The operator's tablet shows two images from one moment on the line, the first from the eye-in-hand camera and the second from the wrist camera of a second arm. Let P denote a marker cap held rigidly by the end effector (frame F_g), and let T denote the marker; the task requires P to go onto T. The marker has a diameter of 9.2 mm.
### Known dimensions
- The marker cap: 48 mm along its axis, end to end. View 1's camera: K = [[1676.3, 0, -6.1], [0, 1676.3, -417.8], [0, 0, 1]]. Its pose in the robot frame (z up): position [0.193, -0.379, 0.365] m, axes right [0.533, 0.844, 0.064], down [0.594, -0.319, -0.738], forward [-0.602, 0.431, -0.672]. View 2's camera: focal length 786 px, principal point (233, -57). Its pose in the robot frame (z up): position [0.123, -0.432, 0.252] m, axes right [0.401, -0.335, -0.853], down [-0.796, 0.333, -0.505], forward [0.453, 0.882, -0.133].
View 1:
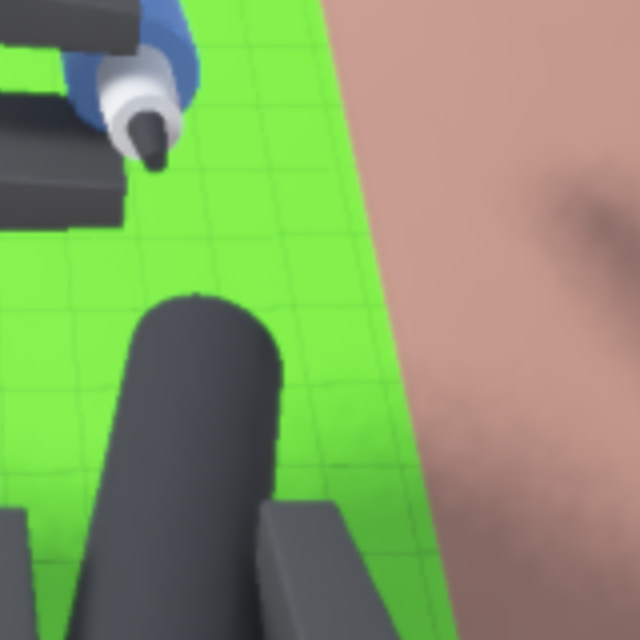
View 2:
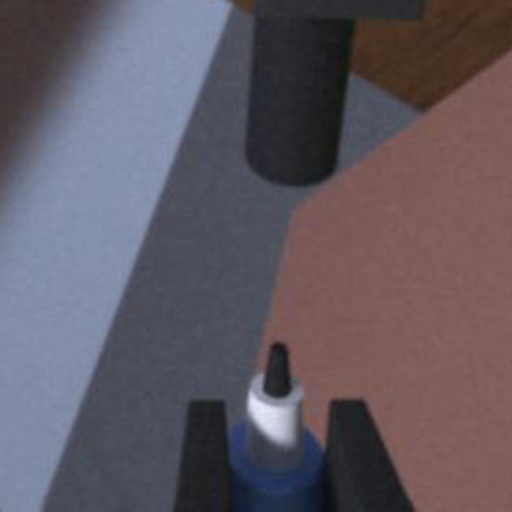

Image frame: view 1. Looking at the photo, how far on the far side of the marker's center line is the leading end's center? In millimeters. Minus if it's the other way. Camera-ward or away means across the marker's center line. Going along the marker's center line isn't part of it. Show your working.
View 1: leading end at (205, 360), marker at (155, 163)
View 2: leading end at (290, 157), marker at (279, 347)
Let g be the gap along the axis, d the offset away from view 1's camera, and s the offset to the right in view 1
s ≈ -0.1 mm
In view 1 it looks 17.2 mm out along the axis: 0.56 g + 0.83 d = 17.2
In view 2 it looks 25.5 mm out along the axis: 0.83 g + 0.25 d + 0.49 s = 25.5
Solving: g = 30.8 mm, d = -0.1 mm
Final answer: -0.1

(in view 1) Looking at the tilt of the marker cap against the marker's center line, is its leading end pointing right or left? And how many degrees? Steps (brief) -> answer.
Leading end at (205, 360)
20 mm back along its center line: (180, 526)
If it were straight, that would be at (250, 536)
The difference has a component of 65.4 px left
At about 12.7 px/mm, that's 65.4 / 12.7 = 5.1 mm
Its back end leans asin(5.1 / 20) = 15° that way, so its leading end points right
Final answer: right, 15°

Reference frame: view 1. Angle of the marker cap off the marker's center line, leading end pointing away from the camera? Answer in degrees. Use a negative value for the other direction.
5
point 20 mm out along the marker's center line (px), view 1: (186, 283)
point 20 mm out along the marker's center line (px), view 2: (286, 225)
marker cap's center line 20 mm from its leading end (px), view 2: (302, 41)
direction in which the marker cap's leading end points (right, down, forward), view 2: [-0.06, 0.92, 0.38]
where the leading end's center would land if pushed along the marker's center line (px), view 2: (279, 347)
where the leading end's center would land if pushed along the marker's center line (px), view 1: (155, 163)
